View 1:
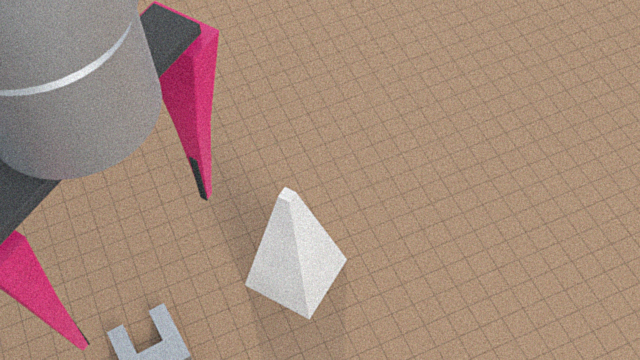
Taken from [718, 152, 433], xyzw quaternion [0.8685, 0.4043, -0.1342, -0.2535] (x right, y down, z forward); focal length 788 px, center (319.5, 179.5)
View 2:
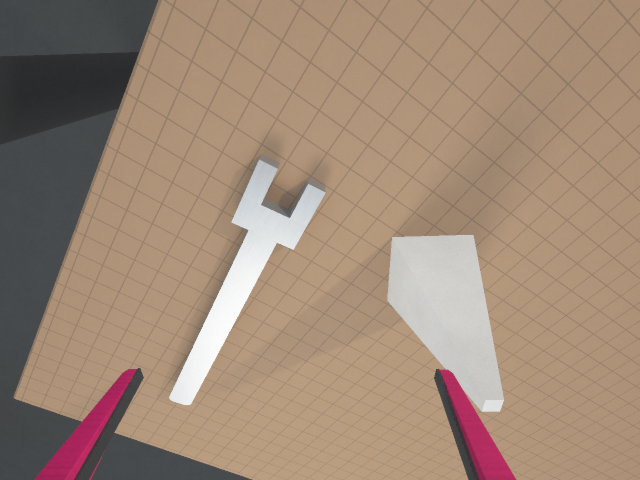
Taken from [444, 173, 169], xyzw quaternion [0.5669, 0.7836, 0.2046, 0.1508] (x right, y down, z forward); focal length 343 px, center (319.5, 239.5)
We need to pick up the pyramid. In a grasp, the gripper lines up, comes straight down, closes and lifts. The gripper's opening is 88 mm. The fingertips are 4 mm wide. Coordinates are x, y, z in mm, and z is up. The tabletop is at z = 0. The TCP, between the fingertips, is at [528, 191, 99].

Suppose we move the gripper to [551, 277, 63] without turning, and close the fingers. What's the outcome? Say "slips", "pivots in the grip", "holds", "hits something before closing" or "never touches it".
never touches it

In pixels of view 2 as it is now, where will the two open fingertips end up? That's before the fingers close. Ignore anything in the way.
[365, 378] and [556, 379]
